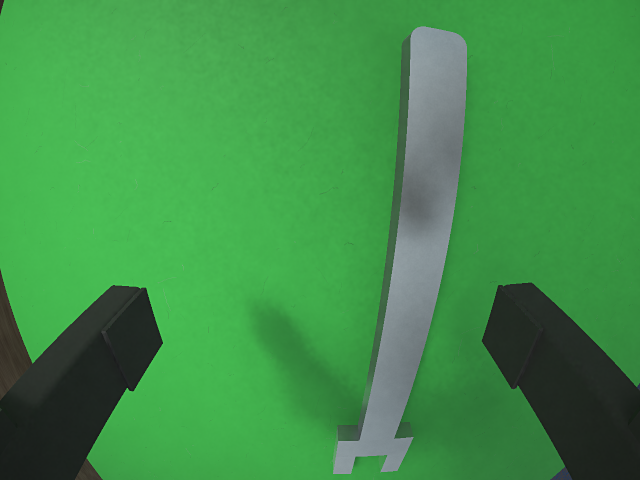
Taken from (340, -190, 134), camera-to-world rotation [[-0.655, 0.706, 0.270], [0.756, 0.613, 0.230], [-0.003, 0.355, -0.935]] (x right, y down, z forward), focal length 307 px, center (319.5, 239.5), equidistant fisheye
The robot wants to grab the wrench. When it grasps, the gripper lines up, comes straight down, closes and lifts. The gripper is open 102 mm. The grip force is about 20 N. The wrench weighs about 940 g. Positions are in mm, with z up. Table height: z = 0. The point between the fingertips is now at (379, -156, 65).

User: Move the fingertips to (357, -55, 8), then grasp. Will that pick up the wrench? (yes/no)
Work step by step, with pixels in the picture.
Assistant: Open fingertips: (397, 334) and (546, 317)
Their height above the table: 8 mm
Way in: a finger hits the wrench at (394, 356).
Answer: no

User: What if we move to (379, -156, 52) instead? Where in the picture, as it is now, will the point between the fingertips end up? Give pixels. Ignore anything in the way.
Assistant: (323, 299)

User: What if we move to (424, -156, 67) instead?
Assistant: (234, 403)

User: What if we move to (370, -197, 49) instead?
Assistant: (234, 193)

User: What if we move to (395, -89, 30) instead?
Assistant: (406, 372)
